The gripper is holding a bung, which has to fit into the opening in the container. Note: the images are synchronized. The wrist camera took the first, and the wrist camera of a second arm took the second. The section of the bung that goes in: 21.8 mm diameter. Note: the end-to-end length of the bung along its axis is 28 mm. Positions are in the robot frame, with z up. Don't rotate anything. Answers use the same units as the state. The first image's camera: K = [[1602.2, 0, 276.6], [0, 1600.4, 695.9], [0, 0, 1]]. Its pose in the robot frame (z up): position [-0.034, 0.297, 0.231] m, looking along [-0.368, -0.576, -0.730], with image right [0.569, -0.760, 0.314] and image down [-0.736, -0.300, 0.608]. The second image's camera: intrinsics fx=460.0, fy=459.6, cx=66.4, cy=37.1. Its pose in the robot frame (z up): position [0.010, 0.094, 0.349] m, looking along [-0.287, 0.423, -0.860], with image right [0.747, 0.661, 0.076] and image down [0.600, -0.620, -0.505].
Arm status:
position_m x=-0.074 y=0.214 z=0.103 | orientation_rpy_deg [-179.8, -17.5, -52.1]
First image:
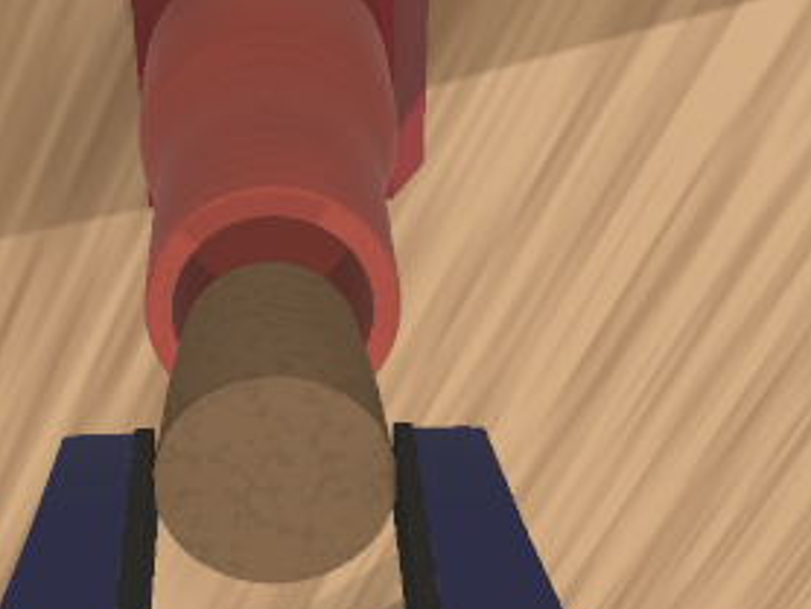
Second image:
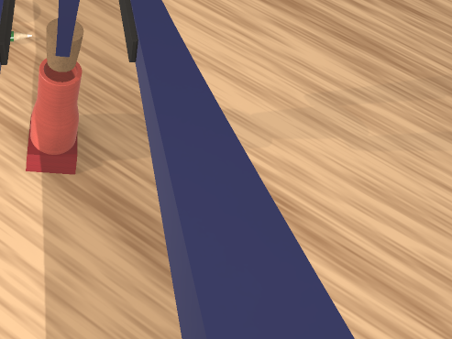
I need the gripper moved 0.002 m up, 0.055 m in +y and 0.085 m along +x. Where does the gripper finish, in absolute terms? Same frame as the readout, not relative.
x=0.011 y=0.269 z=0.105
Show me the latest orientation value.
[-179.8, -17.5, -52.1]
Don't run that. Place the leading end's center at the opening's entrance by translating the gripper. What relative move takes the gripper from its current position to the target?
x=0.002 y=-0.002 z=-0.007
